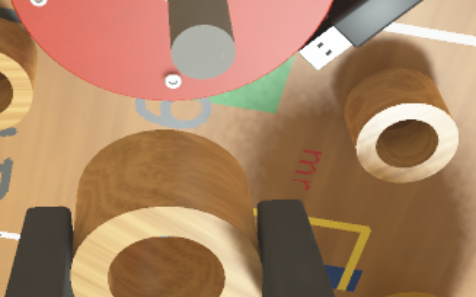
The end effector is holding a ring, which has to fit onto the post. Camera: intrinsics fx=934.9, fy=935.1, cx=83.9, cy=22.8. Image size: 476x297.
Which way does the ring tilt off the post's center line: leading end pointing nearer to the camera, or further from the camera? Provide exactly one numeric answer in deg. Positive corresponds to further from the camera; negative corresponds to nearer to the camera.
0

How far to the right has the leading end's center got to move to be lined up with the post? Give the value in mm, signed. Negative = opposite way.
9

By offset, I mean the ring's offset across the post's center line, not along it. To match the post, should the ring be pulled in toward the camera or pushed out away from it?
Pulled in

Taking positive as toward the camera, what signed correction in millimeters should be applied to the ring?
+2 mm
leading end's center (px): x=163, y=197
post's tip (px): x=203, y=52
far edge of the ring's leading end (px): x=169, y=260
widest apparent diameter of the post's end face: 65 px
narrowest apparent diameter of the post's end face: 54 px
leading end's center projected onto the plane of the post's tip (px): x=158, y=65
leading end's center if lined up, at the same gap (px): x=218, y=183
